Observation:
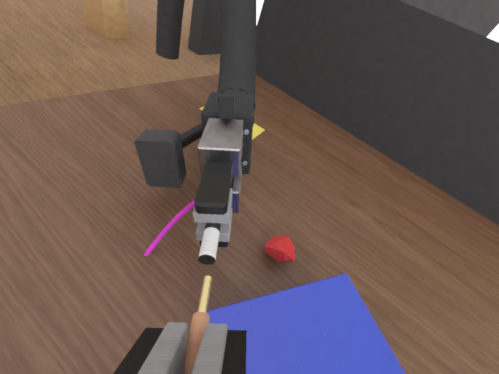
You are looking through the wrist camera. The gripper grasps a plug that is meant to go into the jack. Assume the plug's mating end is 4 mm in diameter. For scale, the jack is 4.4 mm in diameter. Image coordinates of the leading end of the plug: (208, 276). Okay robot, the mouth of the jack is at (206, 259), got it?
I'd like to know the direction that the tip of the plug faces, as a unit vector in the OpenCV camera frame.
[0.02, -0.59, 0.81]
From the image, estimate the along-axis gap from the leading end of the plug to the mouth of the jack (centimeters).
1.32 cm
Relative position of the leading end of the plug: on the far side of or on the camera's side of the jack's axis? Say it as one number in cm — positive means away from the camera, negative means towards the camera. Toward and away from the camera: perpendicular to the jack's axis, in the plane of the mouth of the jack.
-0.66
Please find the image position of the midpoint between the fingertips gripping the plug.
(196, 350)
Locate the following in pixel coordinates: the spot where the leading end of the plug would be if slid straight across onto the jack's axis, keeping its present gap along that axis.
(202, 283)
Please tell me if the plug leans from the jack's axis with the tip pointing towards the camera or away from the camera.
Away
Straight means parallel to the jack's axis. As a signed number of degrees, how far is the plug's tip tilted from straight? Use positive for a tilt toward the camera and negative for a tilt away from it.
-3.2°
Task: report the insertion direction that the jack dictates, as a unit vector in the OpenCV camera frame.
[0.02, -0.63, 0.78]
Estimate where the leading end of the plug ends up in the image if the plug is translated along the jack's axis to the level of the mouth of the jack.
(212, 253)
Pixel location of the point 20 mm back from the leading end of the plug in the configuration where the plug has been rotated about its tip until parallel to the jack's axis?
(200, 322)
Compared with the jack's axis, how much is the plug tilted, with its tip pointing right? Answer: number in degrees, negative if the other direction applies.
0.5
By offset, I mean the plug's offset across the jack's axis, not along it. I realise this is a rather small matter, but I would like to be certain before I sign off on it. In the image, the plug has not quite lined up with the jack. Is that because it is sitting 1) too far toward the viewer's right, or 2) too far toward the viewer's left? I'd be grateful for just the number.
1
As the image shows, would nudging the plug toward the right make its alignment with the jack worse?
Yes
